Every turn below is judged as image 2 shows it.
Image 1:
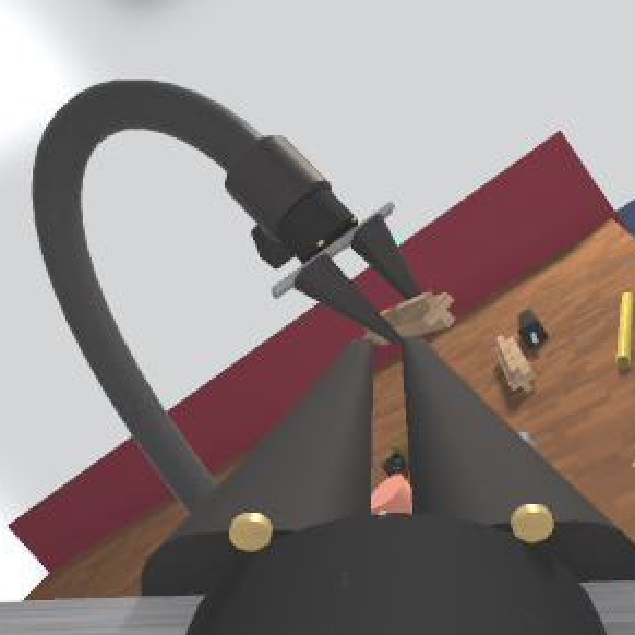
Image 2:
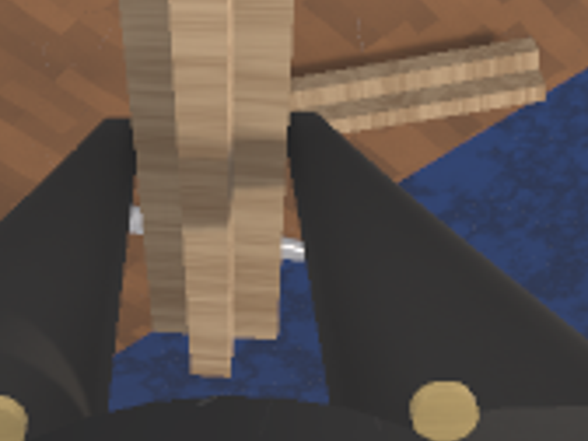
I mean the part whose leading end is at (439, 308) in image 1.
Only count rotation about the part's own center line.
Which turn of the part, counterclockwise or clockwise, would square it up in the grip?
counterclockwise
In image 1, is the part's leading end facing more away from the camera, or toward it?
toward
